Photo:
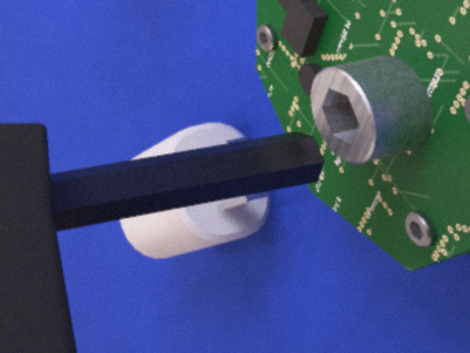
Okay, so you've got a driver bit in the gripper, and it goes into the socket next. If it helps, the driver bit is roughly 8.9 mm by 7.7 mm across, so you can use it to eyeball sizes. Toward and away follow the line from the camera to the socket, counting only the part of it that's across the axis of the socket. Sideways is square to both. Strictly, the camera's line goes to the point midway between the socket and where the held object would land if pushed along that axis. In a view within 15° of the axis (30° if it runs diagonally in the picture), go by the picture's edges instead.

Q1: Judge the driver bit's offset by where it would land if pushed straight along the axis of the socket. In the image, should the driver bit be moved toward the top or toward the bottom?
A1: Top
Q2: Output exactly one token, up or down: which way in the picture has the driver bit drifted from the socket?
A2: down
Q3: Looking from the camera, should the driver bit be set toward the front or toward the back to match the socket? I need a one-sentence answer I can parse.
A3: It should be set toward the front.
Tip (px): (310, 155)
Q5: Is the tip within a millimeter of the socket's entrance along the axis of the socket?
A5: Yes
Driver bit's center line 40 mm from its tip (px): (100, 193)
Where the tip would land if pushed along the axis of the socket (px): (312, 155)
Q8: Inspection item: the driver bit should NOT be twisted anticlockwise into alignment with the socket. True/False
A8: True
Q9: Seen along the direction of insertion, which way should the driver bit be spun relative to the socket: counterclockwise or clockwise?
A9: It should be spun clockwise.
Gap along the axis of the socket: 0 mm
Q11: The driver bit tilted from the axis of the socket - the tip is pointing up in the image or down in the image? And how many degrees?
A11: Down, 3.1 degrees
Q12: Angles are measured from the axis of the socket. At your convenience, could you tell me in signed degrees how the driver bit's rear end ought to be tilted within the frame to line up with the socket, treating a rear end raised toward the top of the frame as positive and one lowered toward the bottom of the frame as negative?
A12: -3.1°
